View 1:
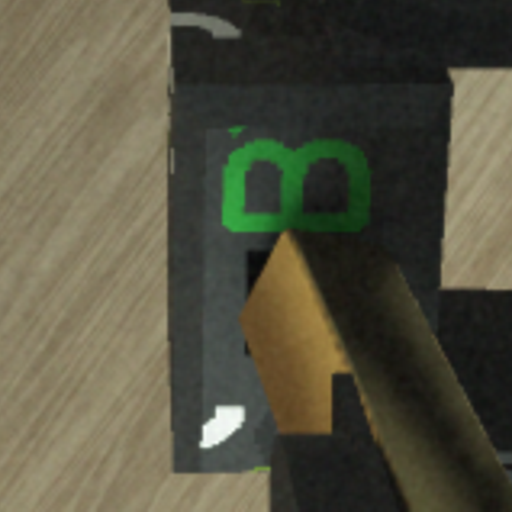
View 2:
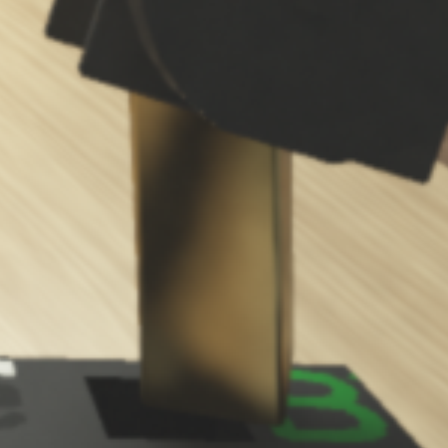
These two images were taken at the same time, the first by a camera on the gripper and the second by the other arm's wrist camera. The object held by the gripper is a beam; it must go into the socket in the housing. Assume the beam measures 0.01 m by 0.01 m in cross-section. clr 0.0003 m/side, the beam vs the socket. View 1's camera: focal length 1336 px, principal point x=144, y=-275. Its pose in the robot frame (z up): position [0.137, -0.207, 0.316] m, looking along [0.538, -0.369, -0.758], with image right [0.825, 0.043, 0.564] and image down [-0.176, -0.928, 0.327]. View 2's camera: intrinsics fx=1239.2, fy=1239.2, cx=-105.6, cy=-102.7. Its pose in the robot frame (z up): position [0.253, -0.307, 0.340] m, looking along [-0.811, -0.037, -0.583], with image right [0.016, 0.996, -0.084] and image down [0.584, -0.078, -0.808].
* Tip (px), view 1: x=313, y=284
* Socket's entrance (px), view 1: x=308, y=303
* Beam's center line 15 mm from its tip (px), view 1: x=383, y=441
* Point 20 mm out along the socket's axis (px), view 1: x=344, y=498
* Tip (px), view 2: x=219, y=373
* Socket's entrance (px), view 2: x=165, y=407
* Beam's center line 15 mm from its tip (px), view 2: x=214, y=189
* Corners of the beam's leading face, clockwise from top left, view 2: x=162, y=326, x=294, y=344, x=284, y=428, x=139, y=404
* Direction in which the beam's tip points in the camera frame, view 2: [0.08, 0.97, 0.24]
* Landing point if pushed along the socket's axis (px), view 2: x=218, y=408
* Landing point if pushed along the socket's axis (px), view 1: x=309, y=263

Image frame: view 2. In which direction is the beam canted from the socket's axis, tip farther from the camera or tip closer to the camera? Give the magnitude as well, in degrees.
Farther, 13.4 degrees

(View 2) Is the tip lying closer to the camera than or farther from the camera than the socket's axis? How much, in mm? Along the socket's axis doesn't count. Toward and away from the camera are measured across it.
Farther, 1 mm

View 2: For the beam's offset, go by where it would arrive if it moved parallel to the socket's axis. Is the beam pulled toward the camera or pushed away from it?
pushed

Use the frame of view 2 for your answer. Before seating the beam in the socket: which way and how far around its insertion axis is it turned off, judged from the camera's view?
clockwise 22.1°

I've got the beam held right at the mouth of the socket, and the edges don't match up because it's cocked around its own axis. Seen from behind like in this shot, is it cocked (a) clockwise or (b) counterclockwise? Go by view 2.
a

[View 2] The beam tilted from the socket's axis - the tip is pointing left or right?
Right

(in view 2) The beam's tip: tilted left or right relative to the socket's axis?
Right
